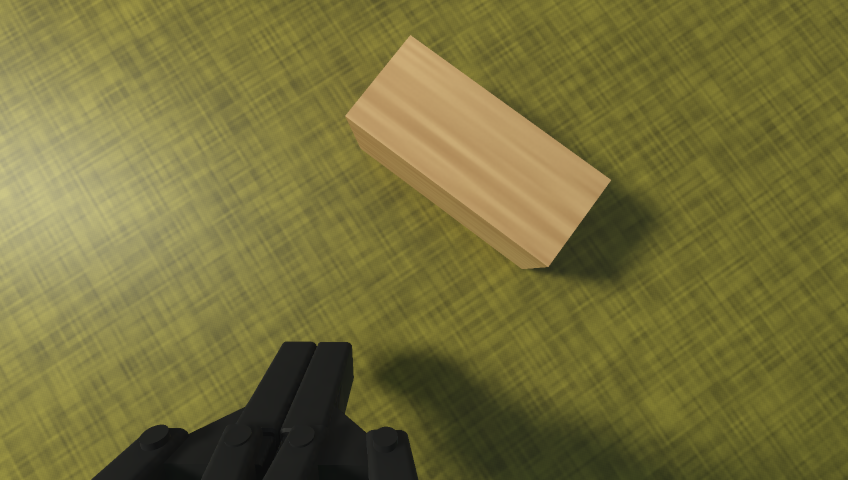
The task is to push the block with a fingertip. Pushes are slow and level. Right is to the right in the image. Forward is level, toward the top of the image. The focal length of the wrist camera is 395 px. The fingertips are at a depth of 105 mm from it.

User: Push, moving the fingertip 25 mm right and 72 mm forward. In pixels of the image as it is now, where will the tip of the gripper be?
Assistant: [414, 100]

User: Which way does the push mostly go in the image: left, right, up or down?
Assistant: up

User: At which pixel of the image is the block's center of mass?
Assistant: [471, 162]

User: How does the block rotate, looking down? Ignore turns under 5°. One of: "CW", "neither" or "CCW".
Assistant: CW

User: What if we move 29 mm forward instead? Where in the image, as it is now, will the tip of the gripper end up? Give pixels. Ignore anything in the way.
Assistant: [321, 251]

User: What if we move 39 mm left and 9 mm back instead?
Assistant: [167, 397]
